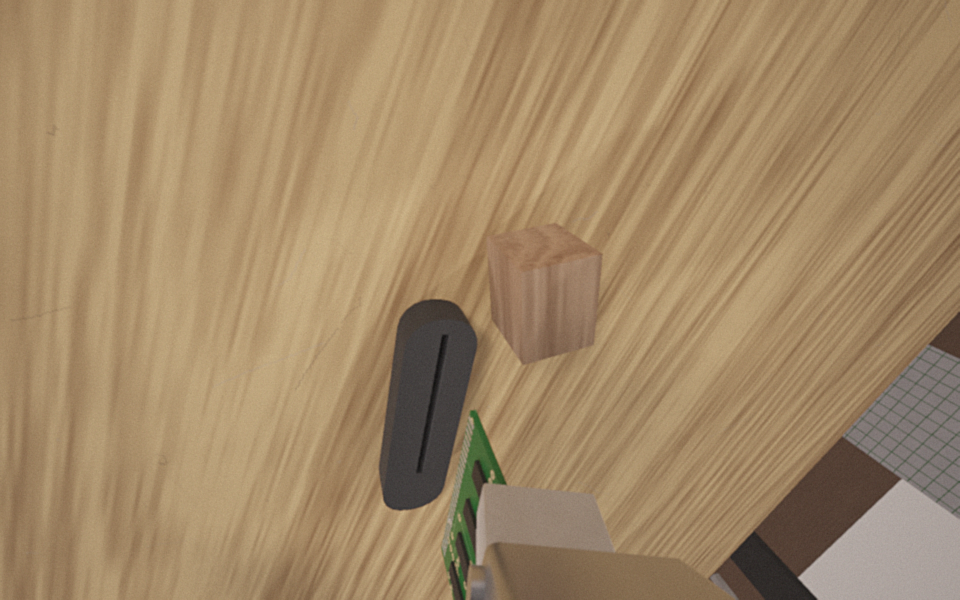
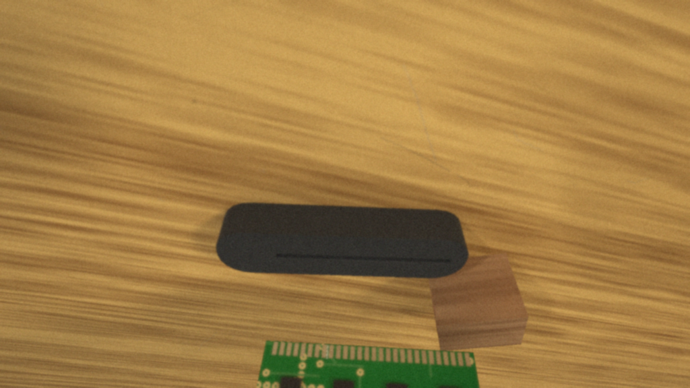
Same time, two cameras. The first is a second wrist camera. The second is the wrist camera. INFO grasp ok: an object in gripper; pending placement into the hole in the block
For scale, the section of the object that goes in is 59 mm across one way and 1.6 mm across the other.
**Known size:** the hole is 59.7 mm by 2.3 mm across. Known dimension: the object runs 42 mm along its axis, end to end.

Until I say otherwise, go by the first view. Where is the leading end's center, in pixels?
(456, 487)
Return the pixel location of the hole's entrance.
(431, 410)
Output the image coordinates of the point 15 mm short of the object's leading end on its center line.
(472, 541)
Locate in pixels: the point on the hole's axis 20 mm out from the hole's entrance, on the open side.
(447, 458)
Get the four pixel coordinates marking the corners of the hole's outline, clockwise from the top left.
(442, 335), (449, 335), (422, 472), (416, 473)
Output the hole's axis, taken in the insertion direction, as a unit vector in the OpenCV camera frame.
[-0.33, -0.47, 0.82]
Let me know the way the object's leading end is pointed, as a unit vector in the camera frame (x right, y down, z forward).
[-0.31, -0.52, 0.79]
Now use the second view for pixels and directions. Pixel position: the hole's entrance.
(364, 258)
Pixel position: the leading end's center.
(368, 347)
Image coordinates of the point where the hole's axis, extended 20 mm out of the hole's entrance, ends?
(366, 314)
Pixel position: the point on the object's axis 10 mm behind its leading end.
(368, 384)
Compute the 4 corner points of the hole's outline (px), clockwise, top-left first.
(277, 254), (450, 259), (449, 263), (277, 257)
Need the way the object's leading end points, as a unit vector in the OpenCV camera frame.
[0.06, -0.72, 0.69]
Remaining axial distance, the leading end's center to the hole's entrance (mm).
30.1 mm
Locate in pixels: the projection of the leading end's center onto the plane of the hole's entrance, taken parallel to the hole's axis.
(364, 258)
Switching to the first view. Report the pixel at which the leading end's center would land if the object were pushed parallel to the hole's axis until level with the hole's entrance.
(430, 410)
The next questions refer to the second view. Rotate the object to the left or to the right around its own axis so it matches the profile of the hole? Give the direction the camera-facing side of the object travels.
right
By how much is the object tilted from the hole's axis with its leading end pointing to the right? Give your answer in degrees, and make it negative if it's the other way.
3.3
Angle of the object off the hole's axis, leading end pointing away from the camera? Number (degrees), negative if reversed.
0.5
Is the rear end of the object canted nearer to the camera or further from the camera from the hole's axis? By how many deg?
nearer, 0.5 deg
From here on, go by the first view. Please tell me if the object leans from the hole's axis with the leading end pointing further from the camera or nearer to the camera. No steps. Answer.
nearer
